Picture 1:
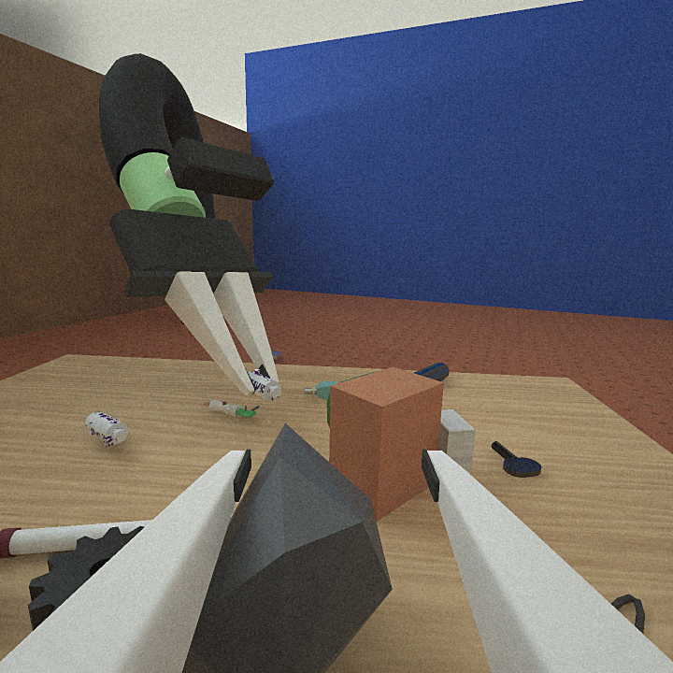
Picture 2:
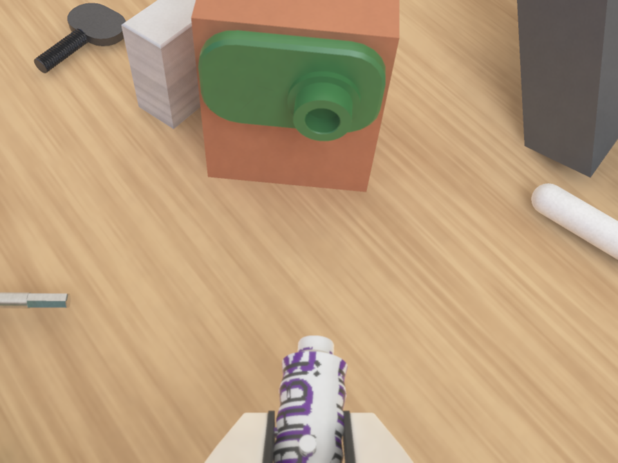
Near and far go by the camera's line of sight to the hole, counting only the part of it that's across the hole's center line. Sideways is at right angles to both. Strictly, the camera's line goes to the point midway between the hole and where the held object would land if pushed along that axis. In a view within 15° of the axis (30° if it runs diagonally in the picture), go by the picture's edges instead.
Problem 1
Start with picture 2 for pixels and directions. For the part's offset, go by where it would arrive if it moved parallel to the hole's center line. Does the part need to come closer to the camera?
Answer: Yes.
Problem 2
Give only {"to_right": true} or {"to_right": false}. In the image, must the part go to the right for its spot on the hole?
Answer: {"to_right": false}
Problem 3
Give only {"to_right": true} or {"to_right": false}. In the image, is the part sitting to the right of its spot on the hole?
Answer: {"to_right": true}
